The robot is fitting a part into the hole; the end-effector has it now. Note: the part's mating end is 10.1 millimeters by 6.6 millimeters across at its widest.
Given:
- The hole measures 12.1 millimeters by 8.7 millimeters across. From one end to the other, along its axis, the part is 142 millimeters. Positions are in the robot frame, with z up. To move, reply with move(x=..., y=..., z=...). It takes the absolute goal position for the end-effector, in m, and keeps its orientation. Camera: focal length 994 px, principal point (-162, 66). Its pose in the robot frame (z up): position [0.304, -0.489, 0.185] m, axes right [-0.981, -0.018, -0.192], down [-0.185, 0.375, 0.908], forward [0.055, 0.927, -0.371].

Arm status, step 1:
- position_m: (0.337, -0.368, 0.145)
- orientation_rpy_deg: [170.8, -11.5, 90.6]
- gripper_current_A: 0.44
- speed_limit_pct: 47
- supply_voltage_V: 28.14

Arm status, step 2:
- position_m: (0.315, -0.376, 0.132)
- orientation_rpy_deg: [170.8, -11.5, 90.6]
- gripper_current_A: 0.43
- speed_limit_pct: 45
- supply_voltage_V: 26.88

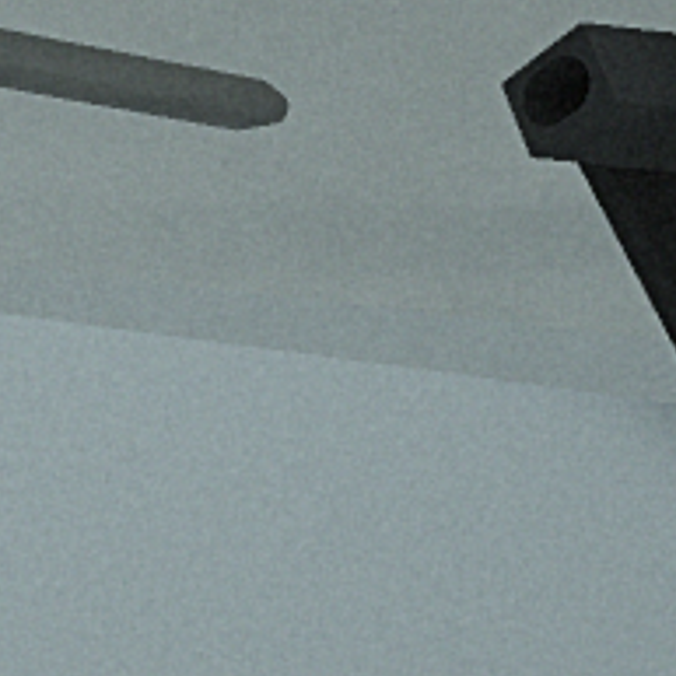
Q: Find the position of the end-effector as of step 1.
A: (0.337, -0.368, 0.145)

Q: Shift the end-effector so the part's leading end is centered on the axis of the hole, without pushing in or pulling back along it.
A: move(x=0.316, y=-0.376, z=0.125)

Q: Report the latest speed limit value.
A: 45%

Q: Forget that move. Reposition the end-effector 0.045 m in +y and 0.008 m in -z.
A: move(x=0.315, y=-0.331, z=0.124)
